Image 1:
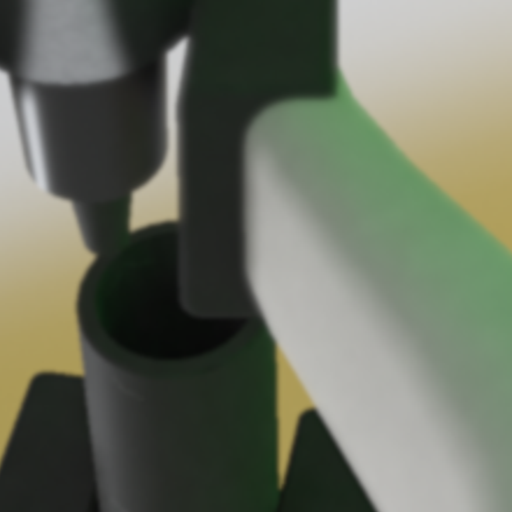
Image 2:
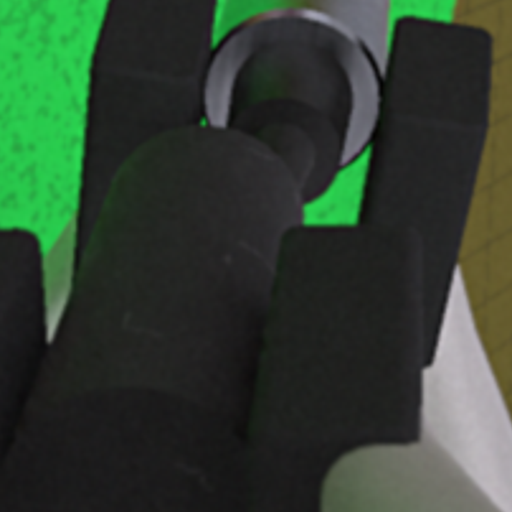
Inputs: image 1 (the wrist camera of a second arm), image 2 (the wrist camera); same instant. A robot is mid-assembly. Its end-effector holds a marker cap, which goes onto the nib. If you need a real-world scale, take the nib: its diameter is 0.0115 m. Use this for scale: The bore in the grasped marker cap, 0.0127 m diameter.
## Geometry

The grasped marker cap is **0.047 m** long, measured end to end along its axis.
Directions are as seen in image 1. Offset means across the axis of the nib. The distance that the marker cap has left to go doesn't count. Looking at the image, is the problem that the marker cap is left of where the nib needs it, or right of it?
It's right of it.

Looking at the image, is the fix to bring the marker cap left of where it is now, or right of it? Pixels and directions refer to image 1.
The fix is to bring it left.
